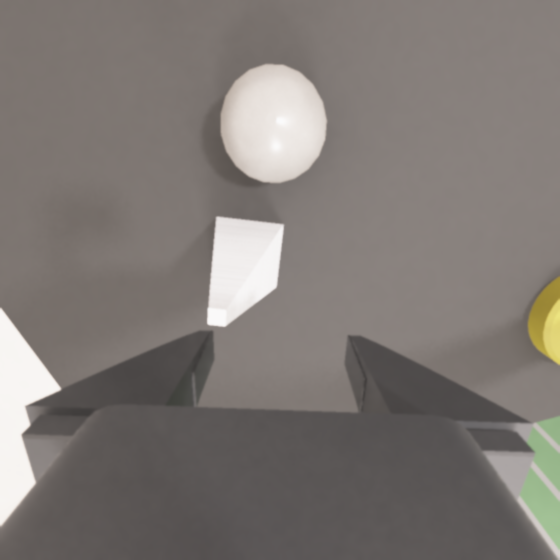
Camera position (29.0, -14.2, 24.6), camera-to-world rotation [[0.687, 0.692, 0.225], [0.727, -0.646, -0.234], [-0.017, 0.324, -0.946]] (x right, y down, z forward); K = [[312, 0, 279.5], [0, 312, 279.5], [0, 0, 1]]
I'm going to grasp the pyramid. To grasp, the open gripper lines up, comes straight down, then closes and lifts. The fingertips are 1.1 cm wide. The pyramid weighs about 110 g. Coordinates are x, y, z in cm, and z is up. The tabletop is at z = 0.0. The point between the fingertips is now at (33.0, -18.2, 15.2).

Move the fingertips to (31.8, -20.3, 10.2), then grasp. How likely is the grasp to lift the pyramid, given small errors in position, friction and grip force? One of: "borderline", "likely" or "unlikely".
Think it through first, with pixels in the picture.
Open fingertips: (188, 302) and (278, 305)
Their height above the table: 10.2 cm
Way in: clear.
The fingers overlap it by 1.6 cm from their tips.
Width at the pads: 1.4 cm
Once gripped, the pads press on it about 10° from head-on.
Weight: about 110 g
Center of mass: (241, 265), 0.1 cm horizontally from the middle of where it's gripped
The pads can hold that.
Answer: likely

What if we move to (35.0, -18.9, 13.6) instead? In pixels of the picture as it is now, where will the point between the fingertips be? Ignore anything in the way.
(301, 367)

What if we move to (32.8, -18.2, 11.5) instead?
(277, 299)

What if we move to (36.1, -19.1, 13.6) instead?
(314, 385)

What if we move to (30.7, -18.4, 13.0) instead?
(236, 284)
